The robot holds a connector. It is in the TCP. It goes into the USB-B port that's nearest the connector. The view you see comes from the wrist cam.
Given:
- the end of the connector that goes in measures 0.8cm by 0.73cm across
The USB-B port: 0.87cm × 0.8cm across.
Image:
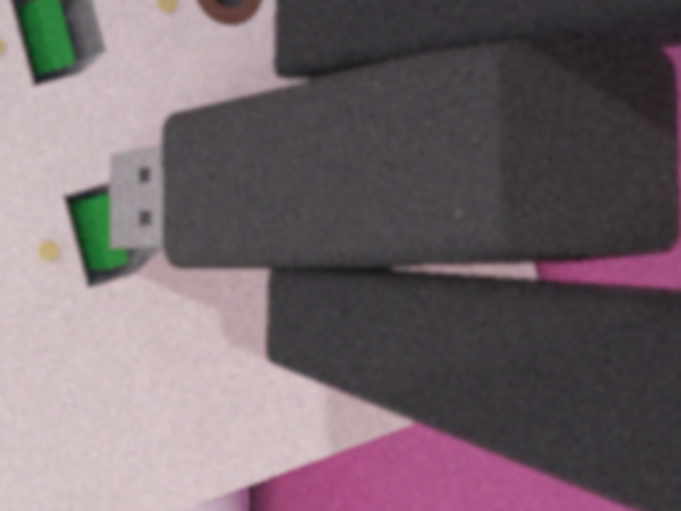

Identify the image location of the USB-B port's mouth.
(113, 230)
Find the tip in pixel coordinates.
(147, 202)
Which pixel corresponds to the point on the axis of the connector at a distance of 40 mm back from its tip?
(525, 156)
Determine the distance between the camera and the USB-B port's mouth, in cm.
12.5 cm
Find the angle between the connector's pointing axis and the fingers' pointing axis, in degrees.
4.4°
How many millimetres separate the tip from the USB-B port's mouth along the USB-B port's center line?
5.7 mm
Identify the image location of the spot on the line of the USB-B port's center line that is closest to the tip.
(148, 227)
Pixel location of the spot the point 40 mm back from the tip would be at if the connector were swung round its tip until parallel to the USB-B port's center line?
(525, 156)
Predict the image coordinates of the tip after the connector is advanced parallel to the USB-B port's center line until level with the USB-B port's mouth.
(112, 206)
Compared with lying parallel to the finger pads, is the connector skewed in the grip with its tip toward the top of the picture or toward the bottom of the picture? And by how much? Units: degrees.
Down, 3.8°
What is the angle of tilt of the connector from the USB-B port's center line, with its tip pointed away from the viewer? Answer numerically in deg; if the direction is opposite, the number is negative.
0.0
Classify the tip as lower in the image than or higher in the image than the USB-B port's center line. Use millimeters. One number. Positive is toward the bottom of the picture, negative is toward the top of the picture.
-2.2
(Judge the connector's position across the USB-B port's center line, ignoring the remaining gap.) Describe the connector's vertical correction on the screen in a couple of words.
Move it down
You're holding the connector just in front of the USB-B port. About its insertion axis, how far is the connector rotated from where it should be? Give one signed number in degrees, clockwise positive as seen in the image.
+16.1°
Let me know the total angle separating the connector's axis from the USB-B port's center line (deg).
0.0°
